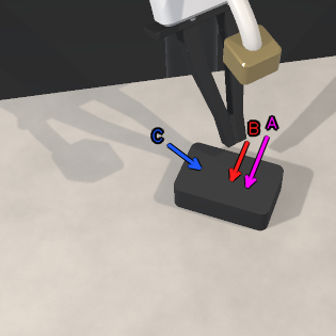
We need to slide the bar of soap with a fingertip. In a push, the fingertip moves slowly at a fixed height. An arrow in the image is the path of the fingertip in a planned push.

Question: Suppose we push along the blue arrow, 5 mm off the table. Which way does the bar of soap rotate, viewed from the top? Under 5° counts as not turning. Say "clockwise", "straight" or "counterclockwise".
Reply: straight
